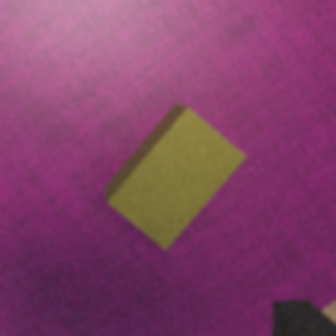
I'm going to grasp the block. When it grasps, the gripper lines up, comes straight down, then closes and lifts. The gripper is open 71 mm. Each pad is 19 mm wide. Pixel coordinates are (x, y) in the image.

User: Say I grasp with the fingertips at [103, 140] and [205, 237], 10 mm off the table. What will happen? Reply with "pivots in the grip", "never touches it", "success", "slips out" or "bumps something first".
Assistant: success
